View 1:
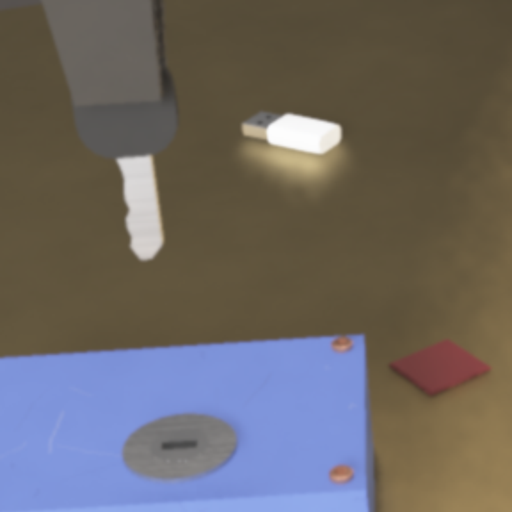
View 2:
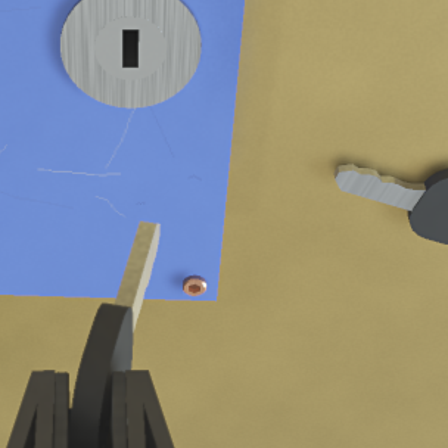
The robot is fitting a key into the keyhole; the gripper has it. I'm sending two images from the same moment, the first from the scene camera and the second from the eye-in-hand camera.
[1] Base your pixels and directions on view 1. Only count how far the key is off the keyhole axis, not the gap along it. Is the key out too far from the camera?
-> No

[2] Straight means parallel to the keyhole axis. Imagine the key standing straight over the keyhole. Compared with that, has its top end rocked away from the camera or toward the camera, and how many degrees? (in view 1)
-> Away from the camera, 10 degrees.

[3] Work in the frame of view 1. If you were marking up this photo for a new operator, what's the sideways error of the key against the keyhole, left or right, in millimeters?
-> Left, 1 mm

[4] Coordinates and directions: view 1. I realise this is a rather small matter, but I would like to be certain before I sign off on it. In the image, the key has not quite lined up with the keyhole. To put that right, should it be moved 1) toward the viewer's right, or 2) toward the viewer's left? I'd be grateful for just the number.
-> 1

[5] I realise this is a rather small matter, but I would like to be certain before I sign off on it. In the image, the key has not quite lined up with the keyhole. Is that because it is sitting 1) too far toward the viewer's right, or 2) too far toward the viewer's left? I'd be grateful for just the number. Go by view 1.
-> 2
